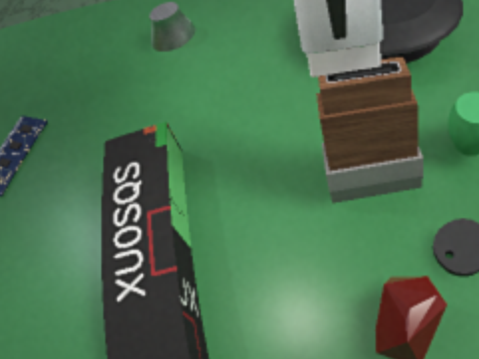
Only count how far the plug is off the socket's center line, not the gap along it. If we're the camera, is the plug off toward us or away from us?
away from us
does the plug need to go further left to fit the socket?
no
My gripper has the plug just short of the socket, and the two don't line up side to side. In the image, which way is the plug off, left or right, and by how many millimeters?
Left, 6.9 mm
